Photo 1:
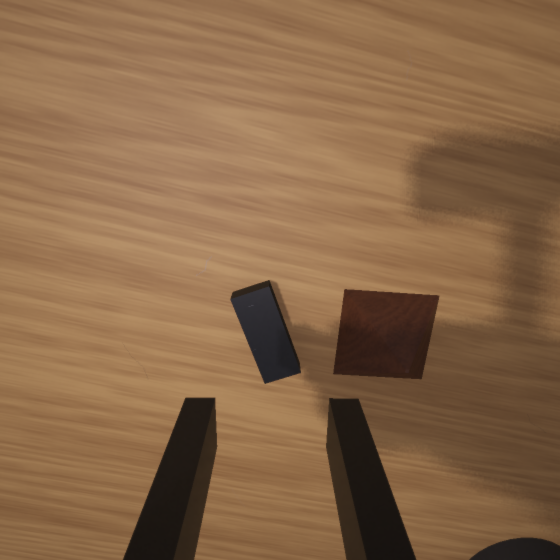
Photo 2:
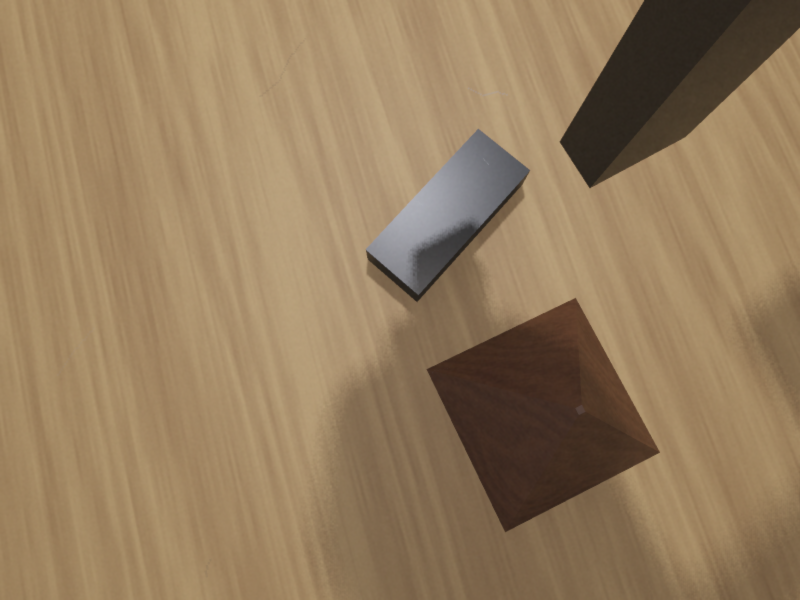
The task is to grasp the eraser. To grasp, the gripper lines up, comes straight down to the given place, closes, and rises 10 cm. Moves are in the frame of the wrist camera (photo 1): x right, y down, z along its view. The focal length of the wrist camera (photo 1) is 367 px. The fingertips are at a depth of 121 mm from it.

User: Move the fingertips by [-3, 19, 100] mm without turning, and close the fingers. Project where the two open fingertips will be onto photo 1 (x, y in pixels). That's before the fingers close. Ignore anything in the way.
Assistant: [239, 387] and [299, 387]

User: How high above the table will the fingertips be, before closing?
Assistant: 3 mm

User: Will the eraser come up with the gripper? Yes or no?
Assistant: No

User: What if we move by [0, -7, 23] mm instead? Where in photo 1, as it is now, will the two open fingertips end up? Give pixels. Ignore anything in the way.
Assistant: [227, 378] and [319, 378]

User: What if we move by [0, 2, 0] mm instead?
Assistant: [217, 425] and [326, 425]

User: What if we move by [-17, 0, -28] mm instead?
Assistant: [131, 462] and [275, 462]

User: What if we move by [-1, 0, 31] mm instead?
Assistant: [227, 391] and [315, 391]
